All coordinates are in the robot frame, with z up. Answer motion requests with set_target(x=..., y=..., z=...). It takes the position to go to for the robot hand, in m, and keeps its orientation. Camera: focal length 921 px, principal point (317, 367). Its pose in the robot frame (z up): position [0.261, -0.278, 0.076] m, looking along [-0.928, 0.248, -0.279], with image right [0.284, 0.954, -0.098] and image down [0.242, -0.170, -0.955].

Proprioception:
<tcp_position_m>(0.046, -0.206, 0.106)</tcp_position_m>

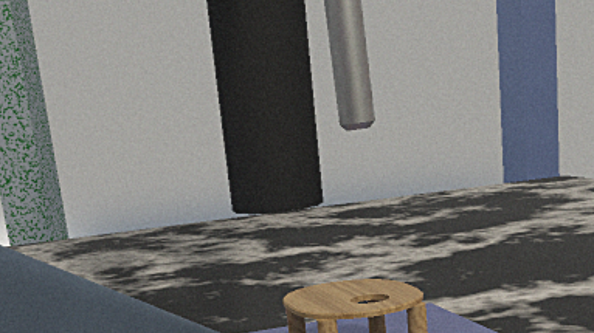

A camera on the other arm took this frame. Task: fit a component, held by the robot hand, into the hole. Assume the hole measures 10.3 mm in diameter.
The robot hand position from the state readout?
(0.046, -0.206, 0.106)
